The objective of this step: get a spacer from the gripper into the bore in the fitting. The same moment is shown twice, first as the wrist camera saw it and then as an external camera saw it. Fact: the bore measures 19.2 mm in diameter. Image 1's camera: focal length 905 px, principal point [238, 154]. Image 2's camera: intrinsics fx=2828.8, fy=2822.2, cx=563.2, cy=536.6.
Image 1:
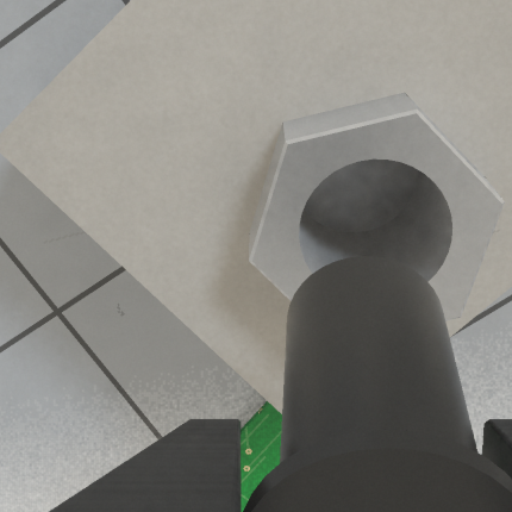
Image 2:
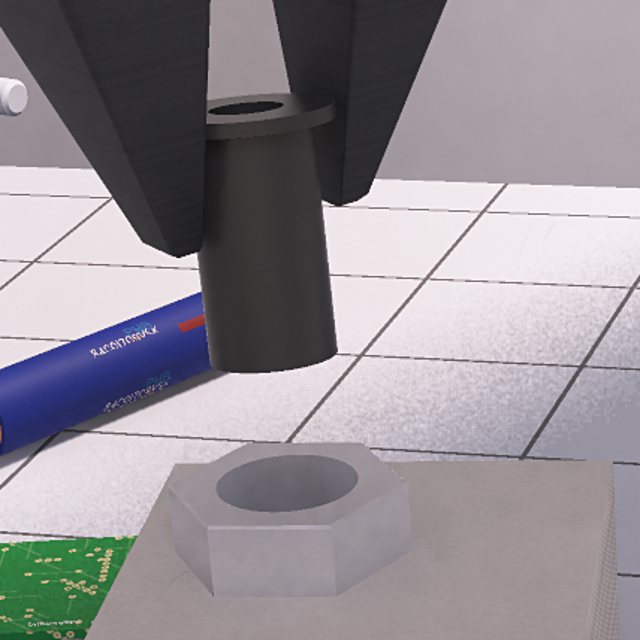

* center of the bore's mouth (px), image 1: [375, 232]
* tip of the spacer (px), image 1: [364, 325]
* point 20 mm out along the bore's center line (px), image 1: [399, 300]
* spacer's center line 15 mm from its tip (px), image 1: [373, 412]
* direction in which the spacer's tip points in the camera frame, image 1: [0.08, -0.38, 0.92]
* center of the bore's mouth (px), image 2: [287, 482]
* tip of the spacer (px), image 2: [274, 357]
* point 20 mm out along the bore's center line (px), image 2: [274, 344]
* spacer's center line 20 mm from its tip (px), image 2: [257, 210]
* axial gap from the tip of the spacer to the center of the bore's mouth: 16 mm
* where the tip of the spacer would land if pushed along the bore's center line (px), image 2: [284, 466]
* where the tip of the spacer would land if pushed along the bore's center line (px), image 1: [350, 267]

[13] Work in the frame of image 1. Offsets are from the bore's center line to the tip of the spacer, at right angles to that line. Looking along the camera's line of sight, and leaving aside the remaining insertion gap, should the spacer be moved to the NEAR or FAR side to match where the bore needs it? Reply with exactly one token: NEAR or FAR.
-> NEAR

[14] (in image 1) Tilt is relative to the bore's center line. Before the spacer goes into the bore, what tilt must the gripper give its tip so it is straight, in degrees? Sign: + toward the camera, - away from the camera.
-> -5°

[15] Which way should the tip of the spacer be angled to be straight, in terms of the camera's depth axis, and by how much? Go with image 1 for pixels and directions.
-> Away from the camera, 5°

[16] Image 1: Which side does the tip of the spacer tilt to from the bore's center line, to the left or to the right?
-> right

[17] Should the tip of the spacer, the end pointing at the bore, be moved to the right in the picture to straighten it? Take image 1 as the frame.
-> No

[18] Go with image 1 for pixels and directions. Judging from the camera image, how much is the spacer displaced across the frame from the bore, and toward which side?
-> 4 mm toward the left

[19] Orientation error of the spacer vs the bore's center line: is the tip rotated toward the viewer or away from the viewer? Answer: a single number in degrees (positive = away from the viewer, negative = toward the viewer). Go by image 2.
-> -7
